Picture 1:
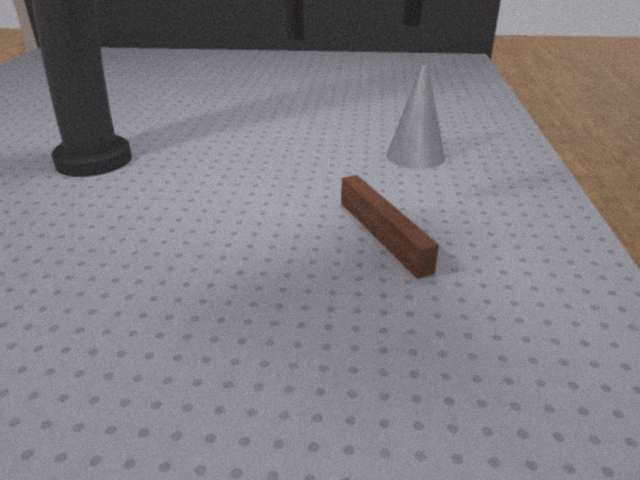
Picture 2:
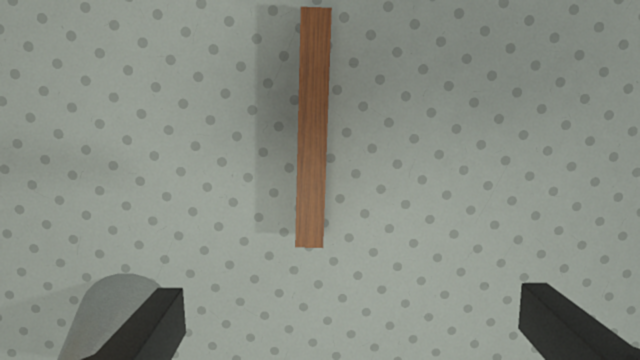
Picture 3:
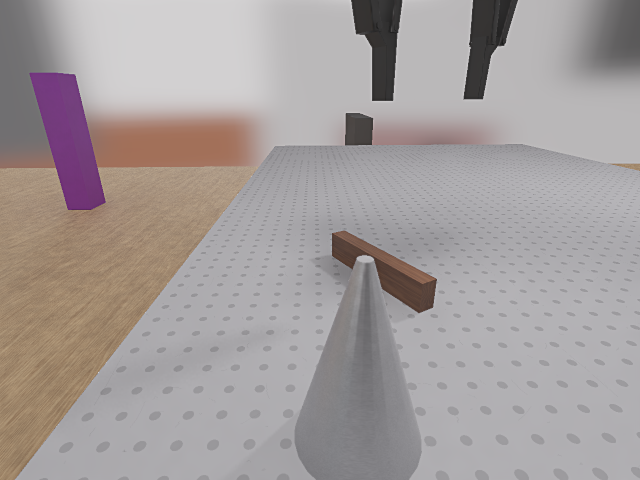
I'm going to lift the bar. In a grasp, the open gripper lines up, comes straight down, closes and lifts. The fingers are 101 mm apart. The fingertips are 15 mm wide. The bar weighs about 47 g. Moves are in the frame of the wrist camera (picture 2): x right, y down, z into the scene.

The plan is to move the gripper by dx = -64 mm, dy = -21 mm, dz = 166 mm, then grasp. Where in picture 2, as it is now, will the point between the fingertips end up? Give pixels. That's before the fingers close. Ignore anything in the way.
[238, 206]

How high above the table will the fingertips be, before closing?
11 mm

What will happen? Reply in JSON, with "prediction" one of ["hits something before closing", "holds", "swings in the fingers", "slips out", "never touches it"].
{"prediction": "hits something before closing"}
